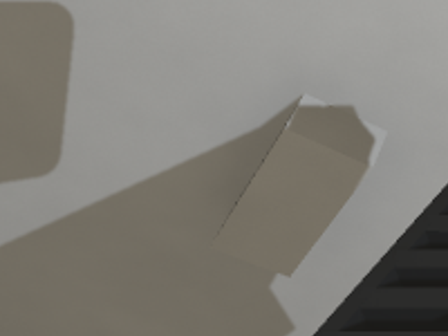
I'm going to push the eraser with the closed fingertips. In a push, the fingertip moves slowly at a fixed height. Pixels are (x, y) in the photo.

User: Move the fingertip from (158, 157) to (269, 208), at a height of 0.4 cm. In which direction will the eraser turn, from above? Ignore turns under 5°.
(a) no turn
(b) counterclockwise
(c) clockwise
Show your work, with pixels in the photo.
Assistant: In the photo, it goes mostly right.
The center of mass is at (296, 190). Projected to the push's height, it's at (300, 184).
The push's line passes below the center of mass.
Pushing right, below the center of mass, turns it counterclockwise.
Answer: b
